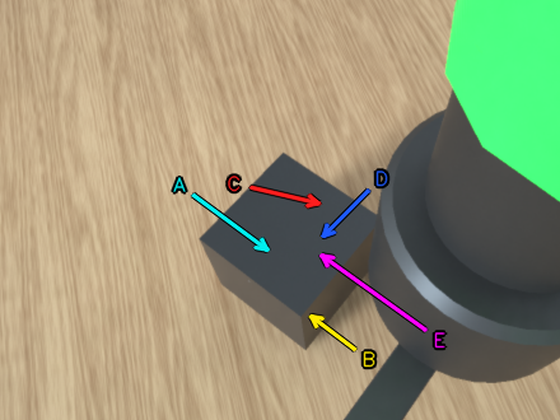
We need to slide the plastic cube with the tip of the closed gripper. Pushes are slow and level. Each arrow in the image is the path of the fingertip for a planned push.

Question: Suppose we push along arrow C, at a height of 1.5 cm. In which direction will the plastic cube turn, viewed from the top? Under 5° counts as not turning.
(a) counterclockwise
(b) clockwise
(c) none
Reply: b
